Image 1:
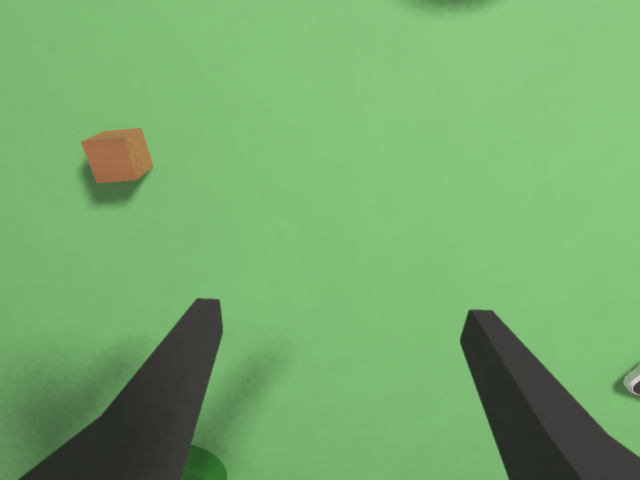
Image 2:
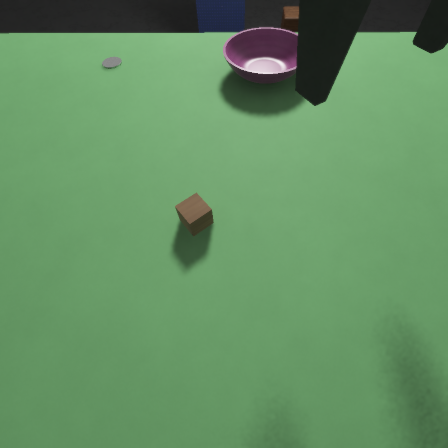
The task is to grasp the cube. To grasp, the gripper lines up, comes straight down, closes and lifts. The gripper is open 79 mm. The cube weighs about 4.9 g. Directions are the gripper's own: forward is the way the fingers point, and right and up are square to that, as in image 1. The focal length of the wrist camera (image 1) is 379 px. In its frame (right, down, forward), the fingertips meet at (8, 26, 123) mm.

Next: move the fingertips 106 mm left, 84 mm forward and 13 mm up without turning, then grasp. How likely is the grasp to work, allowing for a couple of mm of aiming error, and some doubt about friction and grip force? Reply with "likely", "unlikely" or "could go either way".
likely

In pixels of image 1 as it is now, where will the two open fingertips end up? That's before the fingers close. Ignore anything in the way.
(46, 172) and (205, 179)

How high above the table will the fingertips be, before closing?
13 mm

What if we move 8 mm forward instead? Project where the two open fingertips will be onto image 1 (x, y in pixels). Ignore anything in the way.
(227, 298) and (456, 308)

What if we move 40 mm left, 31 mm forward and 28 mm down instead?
(151, 312) and (334, 320)

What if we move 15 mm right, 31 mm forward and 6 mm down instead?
(279, 275) and (473, 284)

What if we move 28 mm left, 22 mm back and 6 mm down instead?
(104, 380) and (385, 390)
